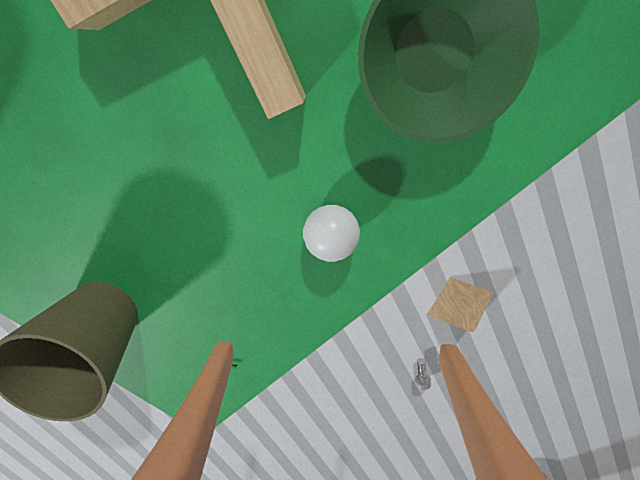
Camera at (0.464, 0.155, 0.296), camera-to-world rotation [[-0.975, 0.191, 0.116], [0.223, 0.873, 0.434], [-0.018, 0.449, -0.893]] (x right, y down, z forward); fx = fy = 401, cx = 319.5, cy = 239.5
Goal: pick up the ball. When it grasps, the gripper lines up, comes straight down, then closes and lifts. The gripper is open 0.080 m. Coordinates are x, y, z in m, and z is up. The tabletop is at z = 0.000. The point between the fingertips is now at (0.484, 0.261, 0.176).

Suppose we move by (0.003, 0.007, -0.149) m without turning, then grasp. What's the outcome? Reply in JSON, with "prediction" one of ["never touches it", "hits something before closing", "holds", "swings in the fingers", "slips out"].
{"prediction": "slips out"}

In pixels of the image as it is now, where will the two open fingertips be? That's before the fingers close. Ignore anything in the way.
(276, 216) and (386, 216)

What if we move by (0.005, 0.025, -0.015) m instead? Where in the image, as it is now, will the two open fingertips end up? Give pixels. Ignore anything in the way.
(247, 369) and (424, 371)

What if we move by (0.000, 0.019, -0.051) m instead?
(265, 309) and (418, 310)

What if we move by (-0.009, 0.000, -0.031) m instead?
(267, 299) and (443, 300)

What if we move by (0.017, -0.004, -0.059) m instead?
(224, 270) and (378, 271)

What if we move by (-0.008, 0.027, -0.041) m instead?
(281, 330) and (439, 332)

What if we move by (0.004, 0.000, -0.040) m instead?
(243, 293) and (411, 294)

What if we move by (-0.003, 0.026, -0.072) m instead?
(278, 296) and (417, 297)

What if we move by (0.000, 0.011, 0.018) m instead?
(232, 406) and (454, 408)
